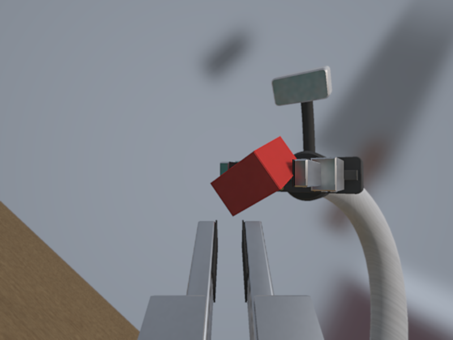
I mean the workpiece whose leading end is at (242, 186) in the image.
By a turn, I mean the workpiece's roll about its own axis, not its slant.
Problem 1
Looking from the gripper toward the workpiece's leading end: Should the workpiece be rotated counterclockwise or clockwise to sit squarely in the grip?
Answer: counterclockwise
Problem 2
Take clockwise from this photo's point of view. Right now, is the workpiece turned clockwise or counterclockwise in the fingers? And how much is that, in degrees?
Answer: counterclockwise, 30.0°
